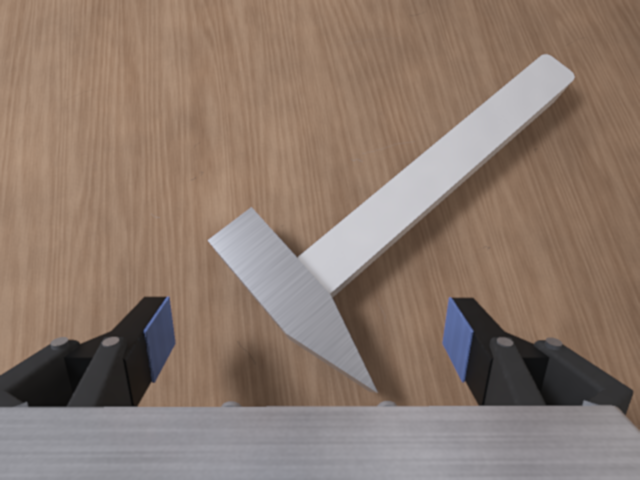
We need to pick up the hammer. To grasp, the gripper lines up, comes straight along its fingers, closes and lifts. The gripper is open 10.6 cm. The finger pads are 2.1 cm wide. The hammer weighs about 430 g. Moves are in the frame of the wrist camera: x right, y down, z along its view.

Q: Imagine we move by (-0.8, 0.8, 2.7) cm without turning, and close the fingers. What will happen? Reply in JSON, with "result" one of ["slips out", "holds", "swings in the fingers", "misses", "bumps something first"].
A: {"result": "holds"}

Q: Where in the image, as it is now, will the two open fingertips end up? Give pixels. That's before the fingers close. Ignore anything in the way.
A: (177, 326) and (410, 327)

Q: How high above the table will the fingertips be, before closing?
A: 1.3 cm
